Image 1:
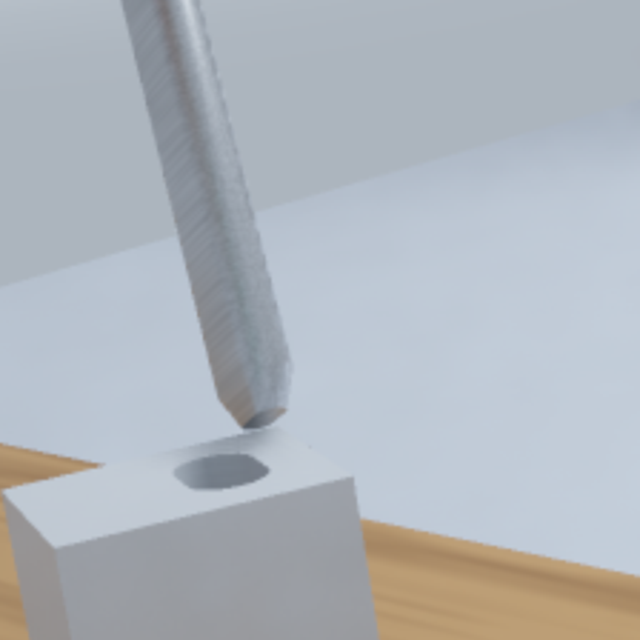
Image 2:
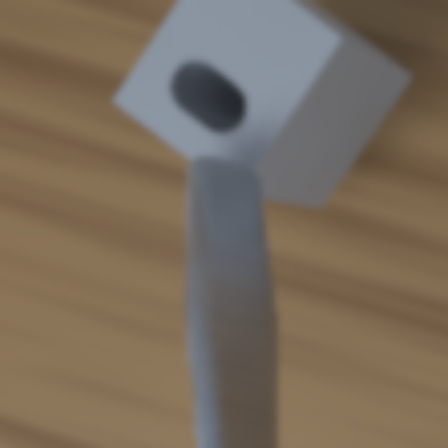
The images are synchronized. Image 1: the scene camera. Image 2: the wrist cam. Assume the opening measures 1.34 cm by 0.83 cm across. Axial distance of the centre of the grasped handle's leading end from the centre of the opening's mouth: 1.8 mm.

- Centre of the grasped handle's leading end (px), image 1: (264, 418)
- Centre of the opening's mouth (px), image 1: (220, 471)
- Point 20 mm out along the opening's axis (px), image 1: (186, 274)
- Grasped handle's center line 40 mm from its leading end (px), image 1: (176, 67)
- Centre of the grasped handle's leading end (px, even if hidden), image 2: (223, 171)
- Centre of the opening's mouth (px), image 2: (208, 96)
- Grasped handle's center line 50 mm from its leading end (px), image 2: (229, 282)
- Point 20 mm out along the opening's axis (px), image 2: (149, 77)
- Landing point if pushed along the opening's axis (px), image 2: (228, 172)
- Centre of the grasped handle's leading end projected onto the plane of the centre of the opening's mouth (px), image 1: (267, 435)

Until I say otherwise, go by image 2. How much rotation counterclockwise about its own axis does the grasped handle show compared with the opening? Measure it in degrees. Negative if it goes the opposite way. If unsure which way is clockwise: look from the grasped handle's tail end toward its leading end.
15

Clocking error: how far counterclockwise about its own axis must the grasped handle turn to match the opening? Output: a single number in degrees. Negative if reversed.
-15

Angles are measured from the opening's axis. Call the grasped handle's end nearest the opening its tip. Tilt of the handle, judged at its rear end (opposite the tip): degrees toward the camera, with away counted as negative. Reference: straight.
28°

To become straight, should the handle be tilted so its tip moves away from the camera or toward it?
It should be tilted so its tip moves toward the camera.

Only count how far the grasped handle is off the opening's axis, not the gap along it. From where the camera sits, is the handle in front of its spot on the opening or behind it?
in front

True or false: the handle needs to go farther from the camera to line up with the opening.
True

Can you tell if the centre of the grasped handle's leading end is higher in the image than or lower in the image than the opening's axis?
Lower

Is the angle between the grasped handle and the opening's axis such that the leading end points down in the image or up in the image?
Up

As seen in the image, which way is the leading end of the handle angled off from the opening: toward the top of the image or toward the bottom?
top
